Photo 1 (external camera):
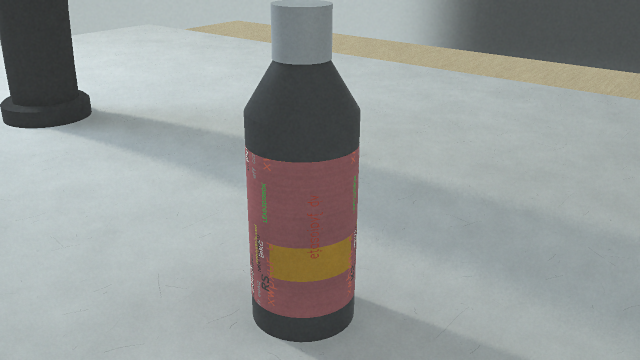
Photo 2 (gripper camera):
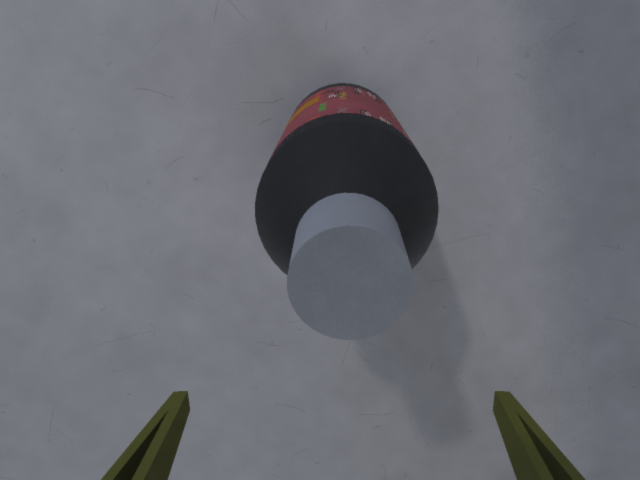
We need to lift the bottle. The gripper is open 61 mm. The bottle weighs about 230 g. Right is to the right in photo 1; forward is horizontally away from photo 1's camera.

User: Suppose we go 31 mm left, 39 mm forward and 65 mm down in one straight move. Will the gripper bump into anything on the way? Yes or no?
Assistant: No
